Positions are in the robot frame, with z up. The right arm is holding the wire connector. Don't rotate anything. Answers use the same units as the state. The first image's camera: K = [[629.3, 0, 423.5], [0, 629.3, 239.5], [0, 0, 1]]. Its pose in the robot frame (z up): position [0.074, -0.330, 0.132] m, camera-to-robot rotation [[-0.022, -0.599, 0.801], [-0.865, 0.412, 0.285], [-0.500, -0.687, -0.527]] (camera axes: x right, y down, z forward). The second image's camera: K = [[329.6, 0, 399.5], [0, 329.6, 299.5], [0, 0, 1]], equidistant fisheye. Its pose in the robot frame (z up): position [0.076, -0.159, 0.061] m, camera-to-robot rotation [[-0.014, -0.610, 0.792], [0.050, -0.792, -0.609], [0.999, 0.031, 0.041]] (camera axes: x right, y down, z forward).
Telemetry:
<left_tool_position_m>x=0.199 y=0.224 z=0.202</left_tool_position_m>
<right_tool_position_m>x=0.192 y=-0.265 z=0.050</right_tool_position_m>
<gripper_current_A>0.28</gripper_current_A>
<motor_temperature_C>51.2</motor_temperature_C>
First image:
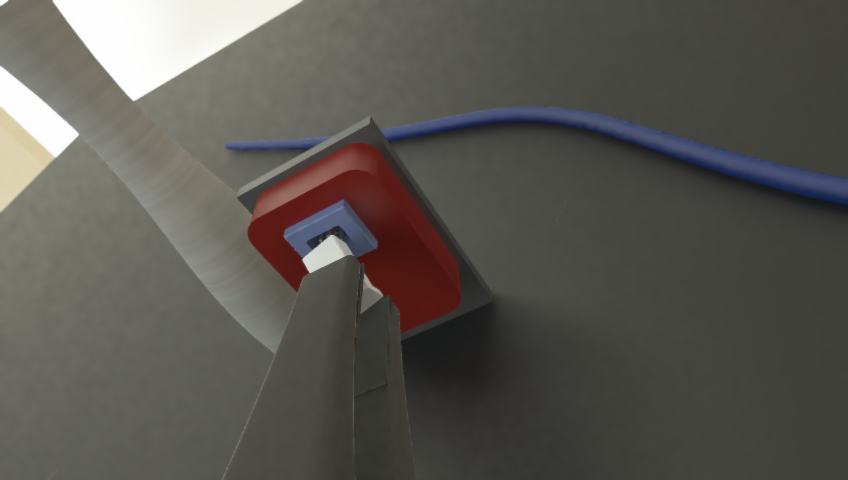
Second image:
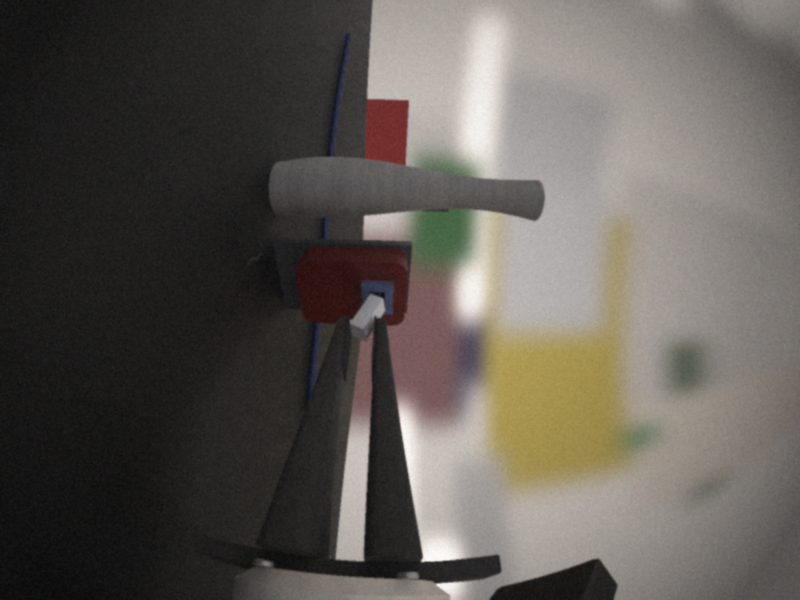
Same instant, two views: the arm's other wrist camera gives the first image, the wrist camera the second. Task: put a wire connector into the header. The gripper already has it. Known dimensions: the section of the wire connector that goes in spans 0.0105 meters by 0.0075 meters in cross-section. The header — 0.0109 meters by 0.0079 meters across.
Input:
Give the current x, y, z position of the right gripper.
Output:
x=0.192 y=-0.265 z=0.050
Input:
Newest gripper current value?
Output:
0.28 A
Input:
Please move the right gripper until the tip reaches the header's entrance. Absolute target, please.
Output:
x=0.195 y=-0.266 z=0.049
